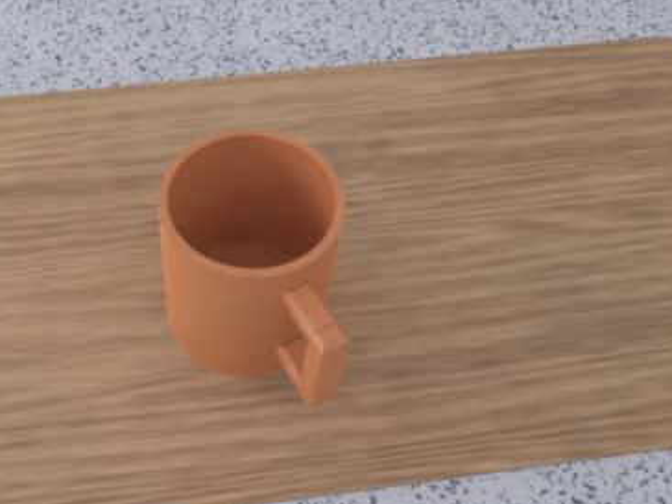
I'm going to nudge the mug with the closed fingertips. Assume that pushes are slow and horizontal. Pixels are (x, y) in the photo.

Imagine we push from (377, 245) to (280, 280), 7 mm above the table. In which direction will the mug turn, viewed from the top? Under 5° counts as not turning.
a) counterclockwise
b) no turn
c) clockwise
a
